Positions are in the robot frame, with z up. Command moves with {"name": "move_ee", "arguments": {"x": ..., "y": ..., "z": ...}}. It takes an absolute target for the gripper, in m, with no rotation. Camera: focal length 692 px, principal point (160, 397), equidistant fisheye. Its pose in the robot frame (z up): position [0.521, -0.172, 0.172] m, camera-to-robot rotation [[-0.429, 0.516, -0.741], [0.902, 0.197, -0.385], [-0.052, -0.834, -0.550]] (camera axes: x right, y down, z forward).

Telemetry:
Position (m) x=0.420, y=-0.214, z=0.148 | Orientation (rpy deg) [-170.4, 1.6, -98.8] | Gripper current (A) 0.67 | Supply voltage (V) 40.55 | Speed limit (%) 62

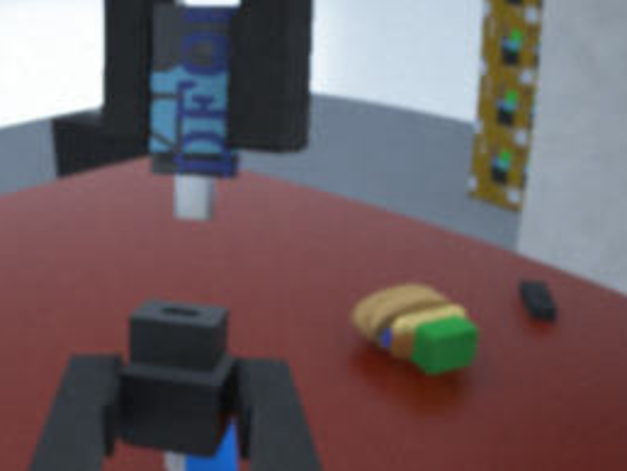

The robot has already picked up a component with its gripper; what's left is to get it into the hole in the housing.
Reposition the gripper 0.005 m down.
{"name": "move_ee", "arguments": {"x": 0.420, "y": -0.214, "z": 0.143}}
